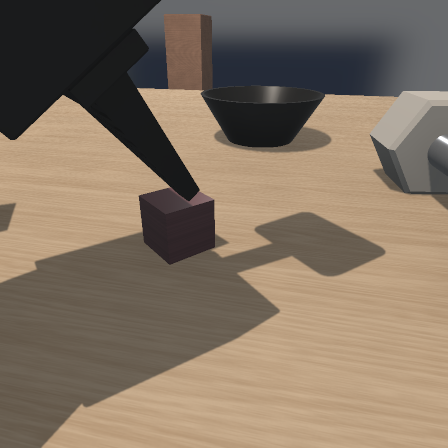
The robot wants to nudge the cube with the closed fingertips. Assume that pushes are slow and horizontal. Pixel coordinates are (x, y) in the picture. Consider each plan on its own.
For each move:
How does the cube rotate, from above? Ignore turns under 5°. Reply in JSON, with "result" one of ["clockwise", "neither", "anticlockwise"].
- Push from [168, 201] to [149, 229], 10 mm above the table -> {"result": "anticlockwise"}
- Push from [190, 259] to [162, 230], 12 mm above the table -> {"result": "clockwise"}
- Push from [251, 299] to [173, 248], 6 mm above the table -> {"result": "clockwise"}
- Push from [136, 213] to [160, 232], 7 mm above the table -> {"result": "anticlockwise"}
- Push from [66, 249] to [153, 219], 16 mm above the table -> {"result": "clockwise"}
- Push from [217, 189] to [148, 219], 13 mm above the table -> {"result": "anticlockwise"}
